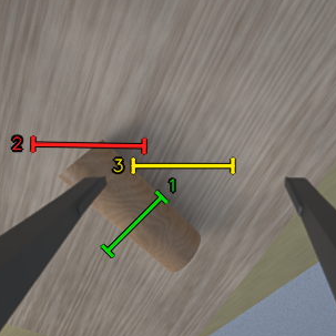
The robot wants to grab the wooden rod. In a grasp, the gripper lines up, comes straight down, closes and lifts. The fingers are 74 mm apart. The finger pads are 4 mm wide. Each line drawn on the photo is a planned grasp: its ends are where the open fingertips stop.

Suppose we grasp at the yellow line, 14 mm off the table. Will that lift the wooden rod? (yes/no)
no
